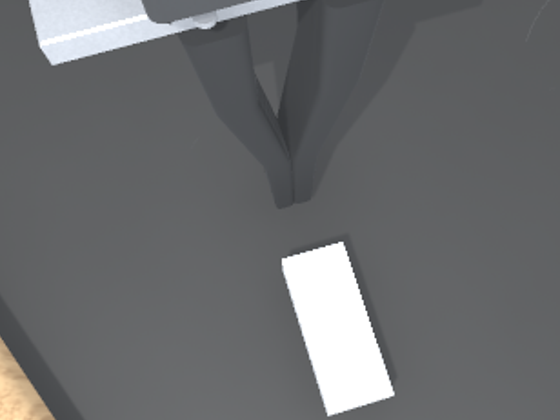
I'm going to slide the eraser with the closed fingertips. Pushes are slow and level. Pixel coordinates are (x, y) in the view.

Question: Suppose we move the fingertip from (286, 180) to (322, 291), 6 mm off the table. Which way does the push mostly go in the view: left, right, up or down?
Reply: down

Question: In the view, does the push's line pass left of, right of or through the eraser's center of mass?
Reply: Through it

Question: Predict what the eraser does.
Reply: It slides along with almost no turn.
